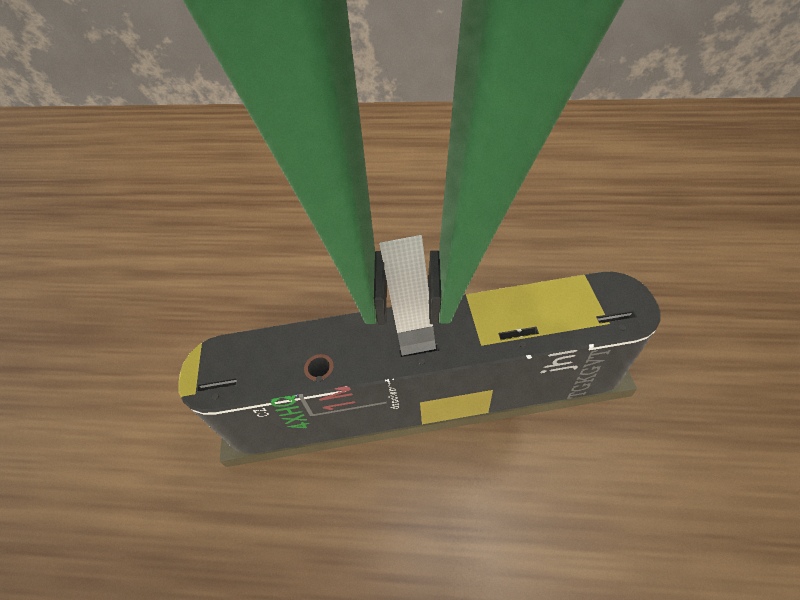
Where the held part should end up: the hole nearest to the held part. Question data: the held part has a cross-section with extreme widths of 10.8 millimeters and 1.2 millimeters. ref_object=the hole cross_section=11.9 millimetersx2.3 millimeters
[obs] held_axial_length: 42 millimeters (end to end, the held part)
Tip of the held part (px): (418, 350)
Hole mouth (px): (419, 350)
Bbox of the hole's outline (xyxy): [400, 344, 438, 356]
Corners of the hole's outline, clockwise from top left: (400, 350), (437, 344), (438, 350), (401, 356)
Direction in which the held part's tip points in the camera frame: [0.13, 0.73, 0.67]
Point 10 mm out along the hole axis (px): (418, 333)
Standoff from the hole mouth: 0.4 mm
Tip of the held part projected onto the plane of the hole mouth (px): (418, 351)
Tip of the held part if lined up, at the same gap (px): (419, 349)
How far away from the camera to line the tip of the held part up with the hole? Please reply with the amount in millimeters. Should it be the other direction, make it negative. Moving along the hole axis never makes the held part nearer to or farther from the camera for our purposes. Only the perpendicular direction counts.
+0.4
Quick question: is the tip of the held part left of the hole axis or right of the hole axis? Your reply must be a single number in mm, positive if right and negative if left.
-0.3
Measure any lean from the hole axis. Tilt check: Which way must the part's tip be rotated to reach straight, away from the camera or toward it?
The tip must be rotated 11° away from the camera.
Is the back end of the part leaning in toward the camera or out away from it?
away
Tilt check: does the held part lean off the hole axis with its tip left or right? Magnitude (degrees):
Right, 3°
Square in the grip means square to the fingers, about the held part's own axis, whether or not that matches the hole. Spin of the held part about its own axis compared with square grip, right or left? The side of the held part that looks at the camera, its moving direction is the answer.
Right
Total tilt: 12°
